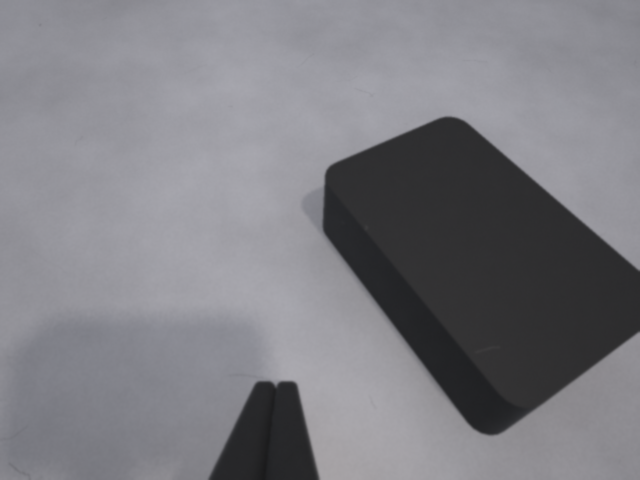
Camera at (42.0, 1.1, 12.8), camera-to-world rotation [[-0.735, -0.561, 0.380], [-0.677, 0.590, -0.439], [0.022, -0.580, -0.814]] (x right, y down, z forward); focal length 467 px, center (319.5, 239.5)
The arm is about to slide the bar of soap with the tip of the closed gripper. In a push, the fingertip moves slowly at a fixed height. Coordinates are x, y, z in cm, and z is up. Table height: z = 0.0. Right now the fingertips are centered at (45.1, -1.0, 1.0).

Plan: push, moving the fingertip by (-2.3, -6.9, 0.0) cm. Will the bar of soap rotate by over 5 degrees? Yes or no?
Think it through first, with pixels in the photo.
The push goes from (276, 393) to (496, 275).
In the photo, it goes mostly right.
The center of mass is at (467, 255). Projected to the push's height, it's at (464, 261).
The push's line passes below the center of mass.
Pushing right, below the center of mass, turns it counterclockwise.
Answer: Yes
